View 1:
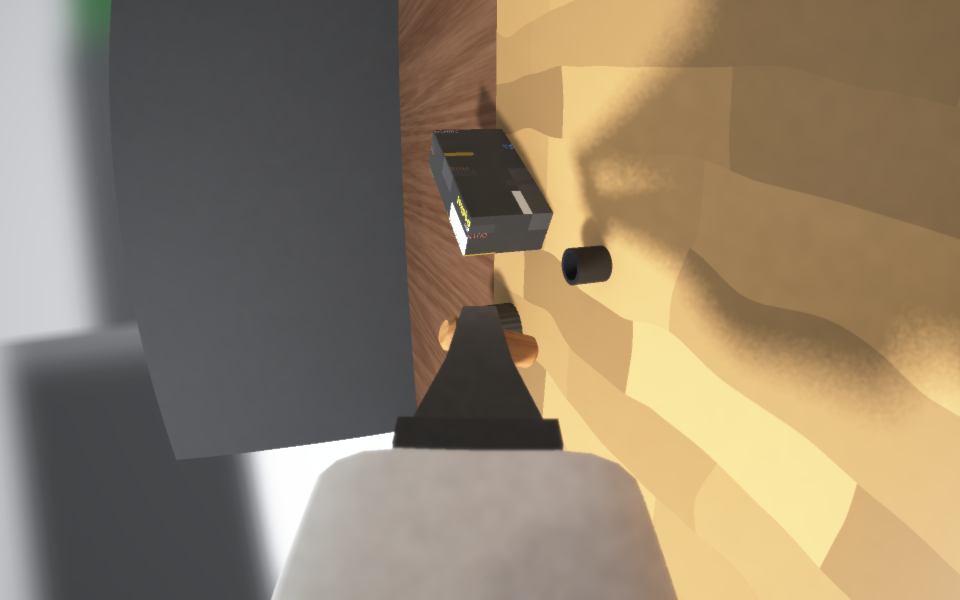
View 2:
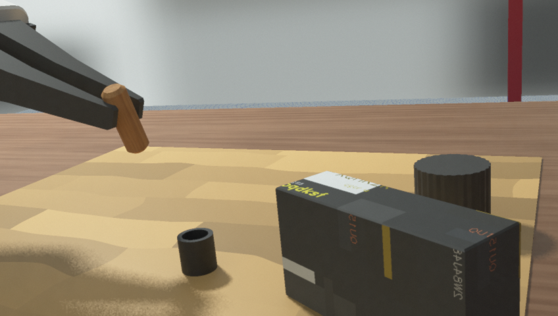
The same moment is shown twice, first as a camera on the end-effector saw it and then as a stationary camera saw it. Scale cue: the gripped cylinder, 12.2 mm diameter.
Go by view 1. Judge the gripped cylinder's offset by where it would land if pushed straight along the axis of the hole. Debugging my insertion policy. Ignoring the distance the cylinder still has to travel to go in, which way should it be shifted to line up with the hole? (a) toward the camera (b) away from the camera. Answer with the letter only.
b
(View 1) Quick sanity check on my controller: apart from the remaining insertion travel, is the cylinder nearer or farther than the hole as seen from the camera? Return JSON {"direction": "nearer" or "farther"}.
{"direction": "nearer"}
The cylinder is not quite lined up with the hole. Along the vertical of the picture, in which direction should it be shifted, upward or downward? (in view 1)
Upward
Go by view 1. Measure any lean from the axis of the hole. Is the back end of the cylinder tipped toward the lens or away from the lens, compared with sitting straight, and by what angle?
Toward the lens, 8°
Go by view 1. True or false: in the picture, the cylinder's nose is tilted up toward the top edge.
False
